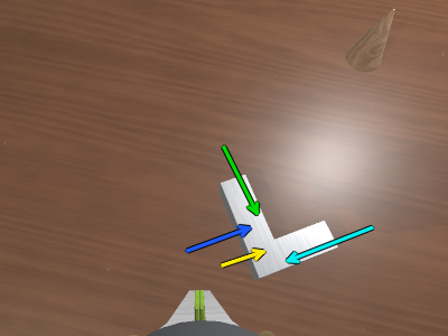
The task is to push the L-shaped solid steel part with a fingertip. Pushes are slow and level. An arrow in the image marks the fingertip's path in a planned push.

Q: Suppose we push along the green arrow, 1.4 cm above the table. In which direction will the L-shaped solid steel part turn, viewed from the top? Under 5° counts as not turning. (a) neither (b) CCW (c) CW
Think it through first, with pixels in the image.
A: The push goes from (223, 147) to (256, 213).
In the image, it goes mostly down.
The center of mass is at (268, 233).
The push's line passes through the center of mass.
Pushing down, through the center of mass, slides it with almost no turn.
Answer: a
